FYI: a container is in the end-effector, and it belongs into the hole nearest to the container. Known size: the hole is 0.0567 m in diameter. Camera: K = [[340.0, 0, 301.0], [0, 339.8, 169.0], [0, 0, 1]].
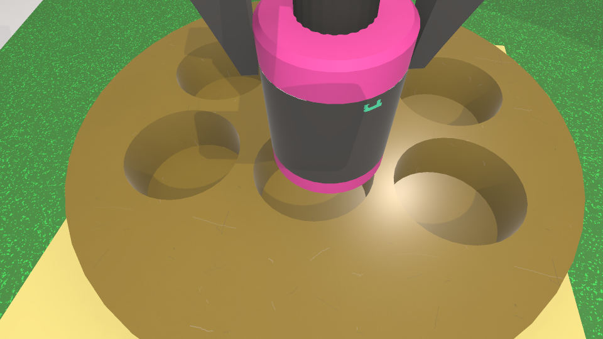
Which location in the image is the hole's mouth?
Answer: (313,167)
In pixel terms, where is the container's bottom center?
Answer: (327,148)
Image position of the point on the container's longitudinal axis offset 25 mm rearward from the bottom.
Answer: (329,109)
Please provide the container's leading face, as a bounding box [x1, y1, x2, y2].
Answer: [278, 112, 377, 191]
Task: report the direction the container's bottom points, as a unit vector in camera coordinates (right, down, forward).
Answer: [0.03, 0.55, 0.83]
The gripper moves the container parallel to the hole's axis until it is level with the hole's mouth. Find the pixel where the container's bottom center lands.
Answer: (326,166)
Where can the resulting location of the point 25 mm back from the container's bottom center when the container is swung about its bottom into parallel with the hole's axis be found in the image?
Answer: (329,107)
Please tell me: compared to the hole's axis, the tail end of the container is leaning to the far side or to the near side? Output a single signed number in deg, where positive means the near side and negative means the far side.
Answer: 3
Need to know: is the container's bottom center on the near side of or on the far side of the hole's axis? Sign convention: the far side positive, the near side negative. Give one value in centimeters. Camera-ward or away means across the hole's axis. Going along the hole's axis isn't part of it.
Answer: 0.09
